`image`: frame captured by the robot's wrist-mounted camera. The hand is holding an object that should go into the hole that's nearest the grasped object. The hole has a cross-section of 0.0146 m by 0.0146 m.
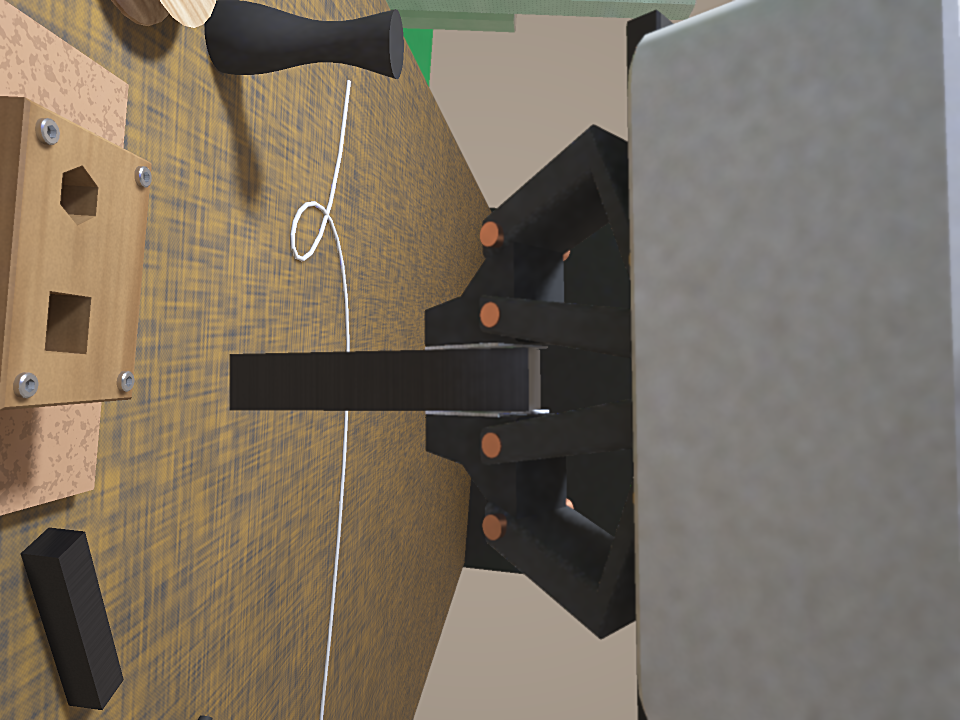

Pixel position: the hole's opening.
[68, 324]
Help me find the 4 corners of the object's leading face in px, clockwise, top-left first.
[229, 354], [261, 355], [261, 407], [229, 410]
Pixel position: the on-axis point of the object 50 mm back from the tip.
[446, 380]
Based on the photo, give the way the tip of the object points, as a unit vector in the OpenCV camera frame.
[-0.96, 0.02, 0.27]
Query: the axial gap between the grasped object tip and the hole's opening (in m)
0.046 m
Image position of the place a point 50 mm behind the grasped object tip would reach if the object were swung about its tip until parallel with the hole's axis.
[454, 400]
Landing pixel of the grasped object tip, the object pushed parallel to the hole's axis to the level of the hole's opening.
[63, 365]
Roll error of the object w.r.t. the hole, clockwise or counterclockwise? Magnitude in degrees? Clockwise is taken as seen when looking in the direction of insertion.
Clockwise, 1°
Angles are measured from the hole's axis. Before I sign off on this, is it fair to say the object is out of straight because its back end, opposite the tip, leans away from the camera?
No
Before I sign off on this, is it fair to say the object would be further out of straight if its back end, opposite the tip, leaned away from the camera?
No
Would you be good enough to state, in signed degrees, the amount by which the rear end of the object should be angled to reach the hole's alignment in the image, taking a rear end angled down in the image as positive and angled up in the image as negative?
+5°
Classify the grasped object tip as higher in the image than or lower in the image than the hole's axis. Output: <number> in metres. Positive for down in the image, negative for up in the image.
0.010
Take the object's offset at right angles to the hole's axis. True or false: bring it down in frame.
False
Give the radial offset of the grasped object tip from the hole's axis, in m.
0.010 m
